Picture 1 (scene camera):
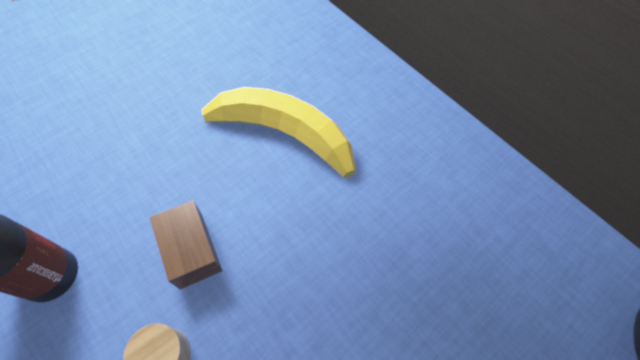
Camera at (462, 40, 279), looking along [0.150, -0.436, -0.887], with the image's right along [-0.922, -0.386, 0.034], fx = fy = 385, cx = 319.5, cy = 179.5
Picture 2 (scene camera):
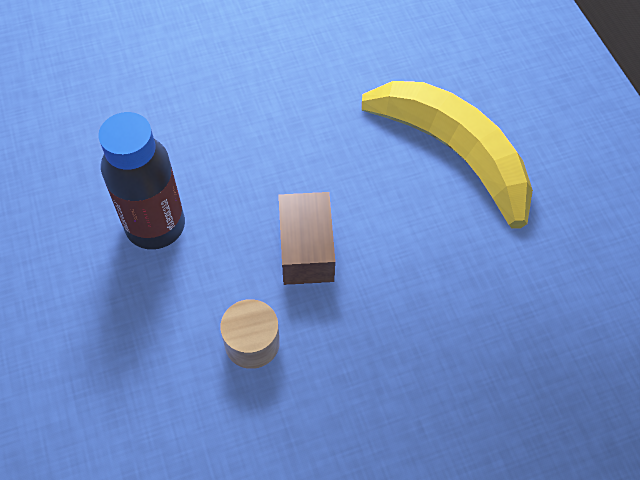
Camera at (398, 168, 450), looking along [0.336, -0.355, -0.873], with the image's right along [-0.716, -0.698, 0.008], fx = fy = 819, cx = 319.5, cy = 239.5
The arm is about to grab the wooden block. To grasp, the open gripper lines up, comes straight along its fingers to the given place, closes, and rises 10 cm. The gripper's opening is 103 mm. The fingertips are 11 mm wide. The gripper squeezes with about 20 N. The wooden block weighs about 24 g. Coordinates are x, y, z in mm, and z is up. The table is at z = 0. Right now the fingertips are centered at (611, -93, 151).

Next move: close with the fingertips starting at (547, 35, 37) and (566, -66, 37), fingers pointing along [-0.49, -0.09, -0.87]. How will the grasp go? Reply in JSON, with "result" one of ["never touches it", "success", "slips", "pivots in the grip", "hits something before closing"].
{"result": "never touches it"}
